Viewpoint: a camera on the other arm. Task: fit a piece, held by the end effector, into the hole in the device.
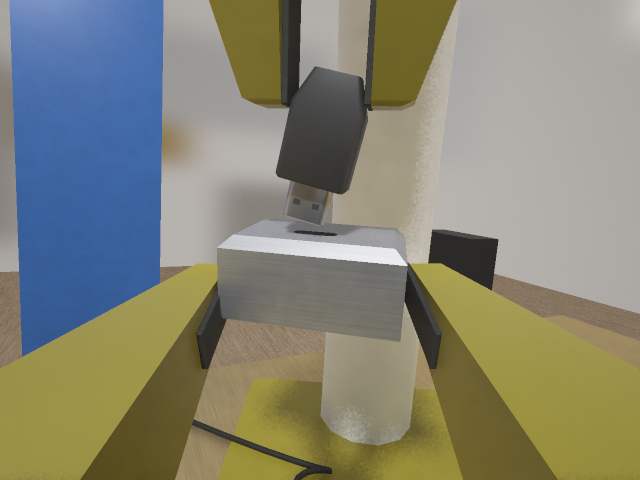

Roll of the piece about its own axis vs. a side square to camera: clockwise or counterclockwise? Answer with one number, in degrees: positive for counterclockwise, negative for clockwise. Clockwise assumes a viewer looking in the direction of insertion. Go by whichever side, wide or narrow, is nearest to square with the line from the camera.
-11
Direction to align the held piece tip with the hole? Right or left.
Right
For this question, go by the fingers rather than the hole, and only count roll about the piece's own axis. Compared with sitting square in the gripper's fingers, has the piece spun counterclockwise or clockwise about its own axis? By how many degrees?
0°
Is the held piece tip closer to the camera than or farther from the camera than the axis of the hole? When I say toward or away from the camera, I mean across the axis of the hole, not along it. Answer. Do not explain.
Closer
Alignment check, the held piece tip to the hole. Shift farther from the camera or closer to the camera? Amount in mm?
2.4 mm farther
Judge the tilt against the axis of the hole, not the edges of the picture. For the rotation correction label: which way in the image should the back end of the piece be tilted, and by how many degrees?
Left, 12°
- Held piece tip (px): (303, 220)
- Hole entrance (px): (315, 233)
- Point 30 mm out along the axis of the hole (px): (321, 69)
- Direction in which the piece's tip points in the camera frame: [-0.24, 0.93, 0.26]
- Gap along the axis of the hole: 3.0 mm
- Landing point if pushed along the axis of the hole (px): (303, 235)
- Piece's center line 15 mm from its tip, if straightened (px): (305, 138)
